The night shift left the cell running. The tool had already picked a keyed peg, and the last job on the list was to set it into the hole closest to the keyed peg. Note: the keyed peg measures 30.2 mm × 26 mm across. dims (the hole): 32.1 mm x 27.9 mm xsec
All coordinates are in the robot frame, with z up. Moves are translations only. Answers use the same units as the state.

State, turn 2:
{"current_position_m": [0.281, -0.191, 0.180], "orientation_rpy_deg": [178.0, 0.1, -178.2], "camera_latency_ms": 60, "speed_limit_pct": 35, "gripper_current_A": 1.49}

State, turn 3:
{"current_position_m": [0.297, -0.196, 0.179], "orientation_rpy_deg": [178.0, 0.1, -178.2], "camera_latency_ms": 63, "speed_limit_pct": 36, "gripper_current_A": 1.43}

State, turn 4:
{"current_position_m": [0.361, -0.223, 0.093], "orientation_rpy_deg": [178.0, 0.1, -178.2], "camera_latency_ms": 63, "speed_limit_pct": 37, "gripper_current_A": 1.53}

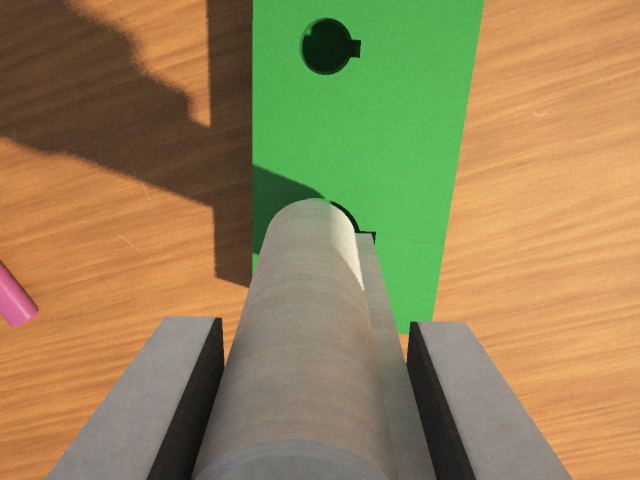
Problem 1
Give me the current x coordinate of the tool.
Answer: 0.361 m

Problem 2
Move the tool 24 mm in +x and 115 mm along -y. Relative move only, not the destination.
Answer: [0.024, -0.115, 0.000]
